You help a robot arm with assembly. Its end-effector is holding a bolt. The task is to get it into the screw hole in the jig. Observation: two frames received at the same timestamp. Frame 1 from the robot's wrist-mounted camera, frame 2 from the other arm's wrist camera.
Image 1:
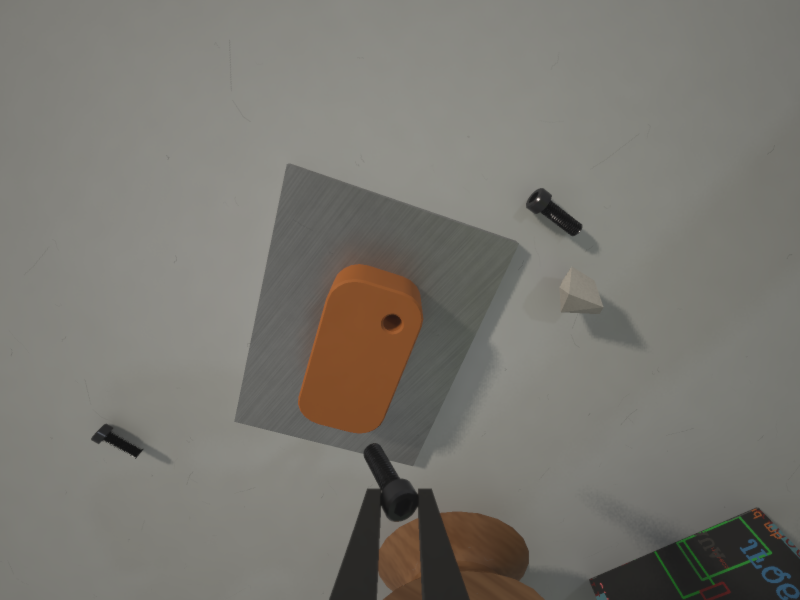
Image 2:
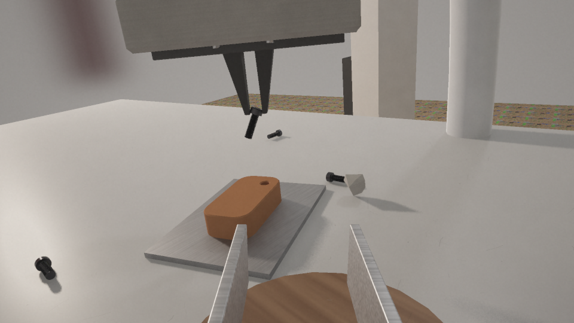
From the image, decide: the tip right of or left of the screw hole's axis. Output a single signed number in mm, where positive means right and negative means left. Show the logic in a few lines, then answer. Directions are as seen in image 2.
Tip at (248, 137), screw hole at (264, 182)
Gap along the axis ≈ 45.5 mm
Pushed straight in, it lands at (255, 193)
Its miss has a component of 10.6 px left
Scale that way ≈ 1.24 px/mm
Offset = 10.6 / 1.24 = 8.5 mm
Final answer: -8.5
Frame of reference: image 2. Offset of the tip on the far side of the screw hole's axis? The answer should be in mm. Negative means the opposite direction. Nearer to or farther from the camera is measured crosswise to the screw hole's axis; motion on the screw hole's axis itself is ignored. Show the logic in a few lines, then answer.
Image 2: tip at (248, 137), screw hole at (264, 182)
Image 1: tip at (372, 451), screw hole at (392, 324)
Let g be the gap along the axis, d the offset away from image 2's camera, and s the offset to the right in image 2
s ≈ -8.5 mm
In image 2 it looks 34.6 mm out along the axis: 0.92 g + 0.39 d + 0.01 s = 34.6
In image 1 it looks 38.5 mm out along the axis: 0.46 g - 0.87 d - 0.18 s = 38.5
Solving: g = 45.5 mm, d = -18.4 mm
Final answer: -18.4
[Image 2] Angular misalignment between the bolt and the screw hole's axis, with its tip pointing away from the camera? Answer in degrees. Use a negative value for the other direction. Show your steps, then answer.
If it were straight, the bolt would be seen about 74° from end-on
It's seen about 79° from end-on
Its tail end leans 79 - 74 = 5° away from the camera, so its tip points towards the camera
Final answer: -5
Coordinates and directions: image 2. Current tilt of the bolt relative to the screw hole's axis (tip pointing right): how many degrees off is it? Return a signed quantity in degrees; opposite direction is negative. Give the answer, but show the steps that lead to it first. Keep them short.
Tip at (248, 137)
20 mm back along its center line: (256, 112)
If it were straight, that would be at (244, 111)
The difference has a component of 11.5 px right
At about 1.38 px/mm, that's 11.5 / 1.38 = 8.3 mm
Its tail end leans asin(8.3 / 20) = 25° that way, so its tip points left
Final answer: -25
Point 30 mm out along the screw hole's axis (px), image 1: (390, 367)
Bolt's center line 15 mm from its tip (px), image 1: (391, 485)
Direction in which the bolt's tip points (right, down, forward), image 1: [-0.40, -0.24, 0.88]
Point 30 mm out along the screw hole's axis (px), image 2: (260, 148)
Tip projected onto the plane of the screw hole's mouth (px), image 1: (379, 365)
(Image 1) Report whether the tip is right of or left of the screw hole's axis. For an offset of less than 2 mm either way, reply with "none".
Left
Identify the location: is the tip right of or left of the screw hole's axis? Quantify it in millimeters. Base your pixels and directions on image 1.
4.1 mm left
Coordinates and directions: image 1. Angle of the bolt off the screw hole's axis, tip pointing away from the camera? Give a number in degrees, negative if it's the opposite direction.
10
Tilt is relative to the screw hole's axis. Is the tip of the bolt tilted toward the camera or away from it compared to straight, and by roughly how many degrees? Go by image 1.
Away from the camera, 10°
